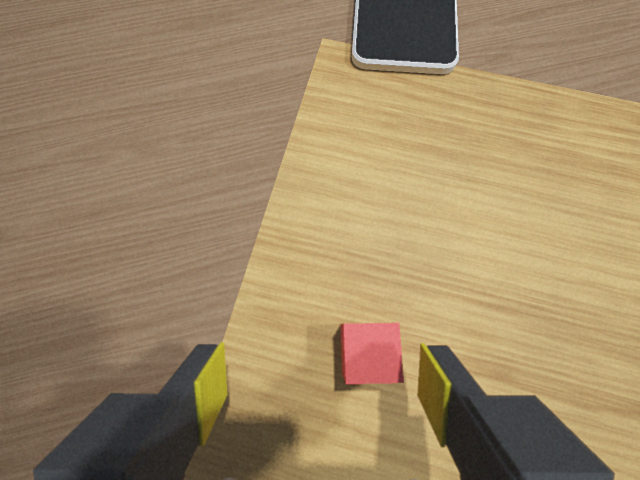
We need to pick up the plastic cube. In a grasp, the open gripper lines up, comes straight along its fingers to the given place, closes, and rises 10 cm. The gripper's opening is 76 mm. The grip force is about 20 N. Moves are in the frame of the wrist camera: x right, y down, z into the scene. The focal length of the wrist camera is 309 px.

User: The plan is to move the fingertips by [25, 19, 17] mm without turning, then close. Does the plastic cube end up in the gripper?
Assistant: Yes.

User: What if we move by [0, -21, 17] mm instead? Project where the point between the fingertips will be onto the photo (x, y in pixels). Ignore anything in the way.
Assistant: [321, 306]

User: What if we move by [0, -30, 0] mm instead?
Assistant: [322, 293]

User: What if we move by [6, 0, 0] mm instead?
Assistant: [337, 368]

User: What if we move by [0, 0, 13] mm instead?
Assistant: [322, 356]

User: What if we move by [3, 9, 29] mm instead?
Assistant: [328, 362]
